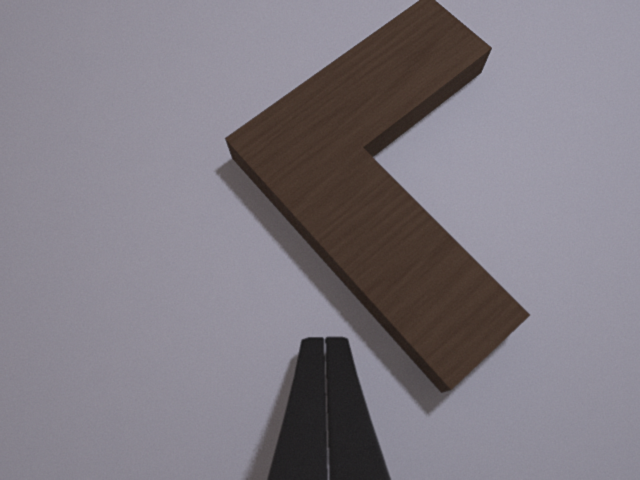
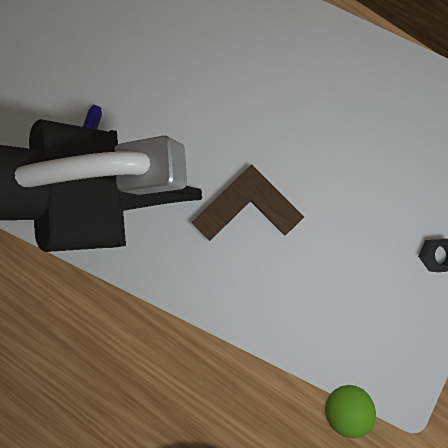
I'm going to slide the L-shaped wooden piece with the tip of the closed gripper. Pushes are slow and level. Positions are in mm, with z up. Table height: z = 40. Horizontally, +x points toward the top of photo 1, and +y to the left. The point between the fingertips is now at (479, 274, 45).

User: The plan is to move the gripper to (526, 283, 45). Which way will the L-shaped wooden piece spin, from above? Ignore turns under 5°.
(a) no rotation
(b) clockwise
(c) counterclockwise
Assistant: b

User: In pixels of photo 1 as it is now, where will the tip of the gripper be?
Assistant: (290, 171)

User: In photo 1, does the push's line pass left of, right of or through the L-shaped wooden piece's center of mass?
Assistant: Left of it
